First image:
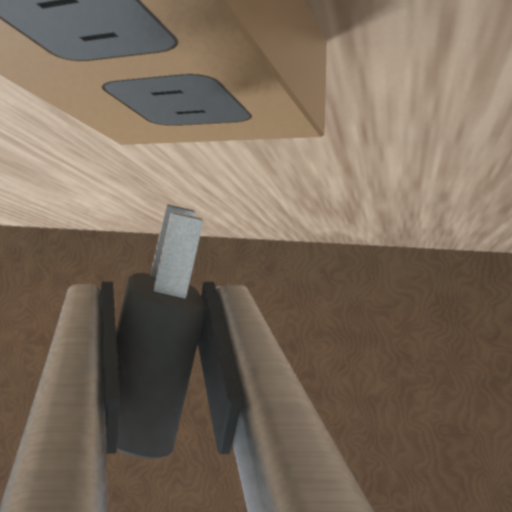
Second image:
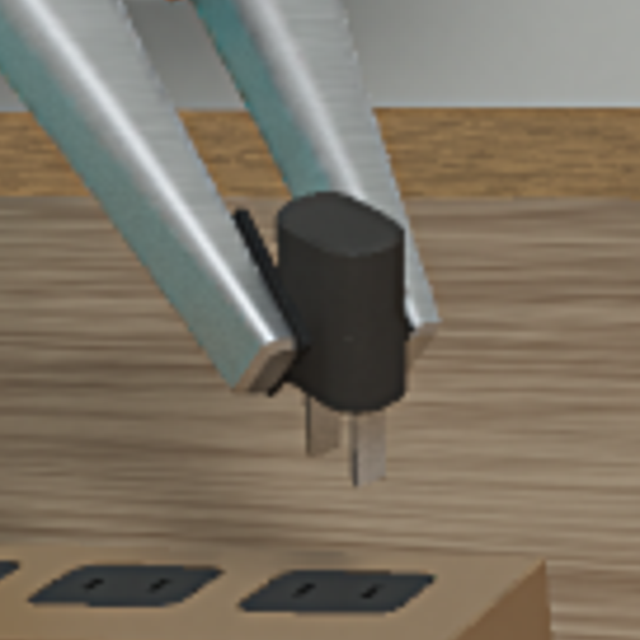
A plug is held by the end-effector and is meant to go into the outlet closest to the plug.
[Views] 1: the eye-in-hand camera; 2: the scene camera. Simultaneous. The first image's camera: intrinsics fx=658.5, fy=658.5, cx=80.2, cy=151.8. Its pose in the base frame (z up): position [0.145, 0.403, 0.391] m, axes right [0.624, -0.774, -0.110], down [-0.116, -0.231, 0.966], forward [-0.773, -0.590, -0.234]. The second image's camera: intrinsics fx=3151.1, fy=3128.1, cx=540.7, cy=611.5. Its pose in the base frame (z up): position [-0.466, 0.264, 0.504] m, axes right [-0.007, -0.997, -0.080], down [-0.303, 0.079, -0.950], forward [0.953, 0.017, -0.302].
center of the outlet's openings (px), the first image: [179, 102]
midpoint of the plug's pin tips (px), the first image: [184, 210]
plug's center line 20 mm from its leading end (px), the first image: [162, 305]
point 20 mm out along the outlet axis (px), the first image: [171, 196]
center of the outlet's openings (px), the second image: [336, 591]
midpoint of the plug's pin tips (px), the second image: [346, 466]
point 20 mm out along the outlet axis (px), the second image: [325, 480]
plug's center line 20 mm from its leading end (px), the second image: [343, 364]
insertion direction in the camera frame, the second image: [0.08, 0.95, 0.30]
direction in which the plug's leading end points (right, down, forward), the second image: [-0.01, 0.83, 0.56]
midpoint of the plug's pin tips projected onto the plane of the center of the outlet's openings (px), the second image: [359, 589]
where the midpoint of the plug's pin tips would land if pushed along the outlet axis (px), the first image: [191, 107]

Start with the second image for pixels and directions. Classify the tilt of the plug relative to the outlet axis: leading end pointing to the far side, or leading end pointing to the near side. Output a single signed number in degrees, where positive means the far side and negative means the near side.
17

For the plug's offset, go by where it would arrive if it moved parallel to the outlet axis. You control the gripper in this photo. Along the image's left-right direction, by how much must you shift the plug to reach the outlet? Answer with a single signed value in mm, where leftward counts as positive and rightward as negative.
+3.8 mm

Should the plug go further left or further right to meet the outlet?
left

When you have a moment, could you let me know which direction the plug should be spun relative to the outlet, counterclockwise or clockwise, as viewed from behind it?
Counterclockwise

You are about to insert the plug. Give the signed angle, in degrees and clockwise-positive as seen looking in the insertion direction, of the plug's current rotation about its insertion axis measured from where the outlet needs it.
+30°

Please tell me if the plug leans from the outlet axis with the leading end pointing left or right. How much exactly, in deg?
4° left

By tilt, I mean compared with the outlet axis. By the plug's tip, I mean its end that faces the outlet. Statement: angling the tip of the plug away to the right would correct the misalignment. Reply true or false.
true

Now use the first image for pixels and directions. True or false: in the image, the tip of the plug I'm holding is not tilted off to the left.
True
